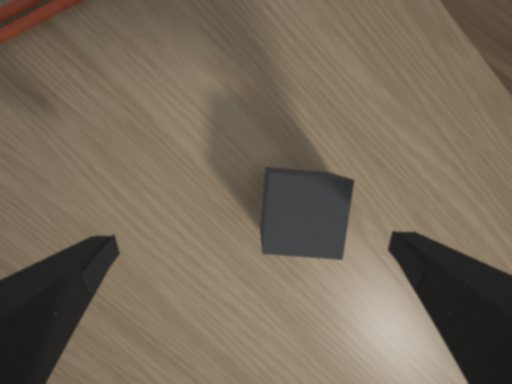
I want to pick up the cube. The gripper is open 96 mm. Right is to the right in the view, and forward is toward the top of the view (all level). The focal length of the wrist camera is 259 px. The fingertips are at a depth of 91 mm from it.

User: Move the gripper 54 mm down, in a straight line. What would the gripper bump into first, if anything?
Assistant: The table

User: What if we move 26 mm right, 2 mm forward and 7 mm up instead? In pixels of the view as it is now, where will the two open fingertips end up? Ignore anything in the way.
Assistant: (187, 245) and (482, 241)

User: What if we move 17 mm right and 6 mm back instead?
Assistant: (168, 259) and (436, 255)

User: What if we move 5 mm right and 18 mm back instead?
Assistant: (136, 291) and (398, 287)

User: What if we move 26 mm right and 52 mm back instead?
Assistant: (196, 371) and (443, 367)
